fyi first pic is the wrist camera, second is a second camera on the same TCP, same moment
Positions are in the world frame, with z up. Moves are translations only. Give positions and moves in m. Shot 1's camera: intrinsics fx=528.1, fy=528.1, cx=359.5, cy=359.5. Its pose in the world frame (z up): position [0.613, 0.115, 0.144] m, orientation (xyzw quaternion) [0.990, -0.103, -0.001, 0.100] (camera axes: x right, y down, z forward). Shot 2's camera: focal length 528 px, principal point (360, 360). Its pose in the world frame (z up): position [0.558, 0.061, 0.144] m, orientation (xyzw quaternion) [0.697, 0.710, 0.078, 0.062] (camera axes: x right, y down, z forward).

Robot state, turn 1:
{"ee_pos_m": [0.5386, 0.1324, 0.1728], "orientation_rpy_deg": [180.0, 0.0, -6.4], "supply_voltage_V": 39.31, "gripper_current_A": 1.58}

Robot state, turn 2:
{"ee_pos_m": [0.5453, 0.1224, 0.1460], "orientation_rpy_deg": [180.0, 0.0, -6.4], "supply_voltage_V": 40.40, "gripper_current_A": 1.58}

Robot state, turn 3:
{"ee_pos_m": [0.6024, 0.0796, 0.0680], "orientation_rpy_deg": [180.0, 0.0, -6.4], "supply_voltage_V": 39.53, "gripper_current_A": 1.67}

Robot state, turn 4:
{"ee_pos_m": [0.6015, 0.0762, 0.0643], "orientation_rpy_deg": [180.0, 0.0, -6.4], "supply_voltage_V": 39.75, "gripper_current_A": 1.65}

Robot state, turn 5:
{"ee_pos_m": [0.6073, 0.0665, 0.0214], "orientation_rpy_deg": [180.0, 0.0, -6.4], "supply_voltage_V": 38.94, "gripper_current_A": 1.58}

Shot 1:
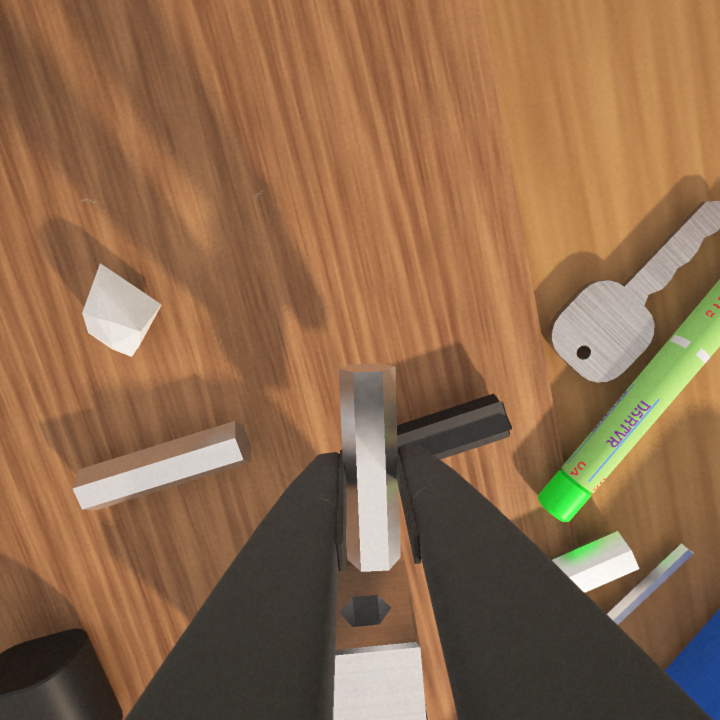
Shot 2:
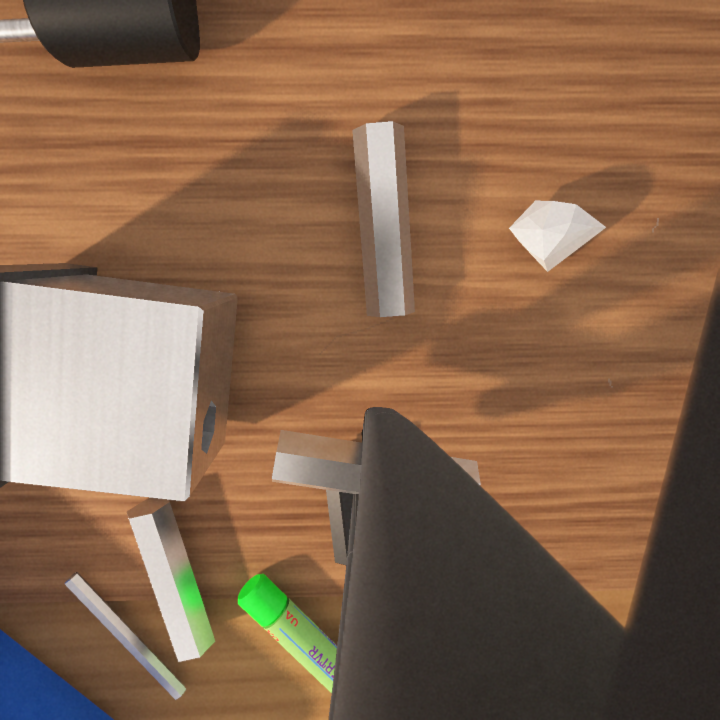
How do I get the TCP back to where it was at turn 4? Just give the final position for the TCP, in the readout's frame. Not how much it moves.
[0.6015, 0.0762, 0.0643]

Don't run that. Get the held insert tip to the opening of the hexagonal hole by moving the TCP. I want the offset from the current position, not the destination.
[-0.0053, -0.0160, -0.0039]
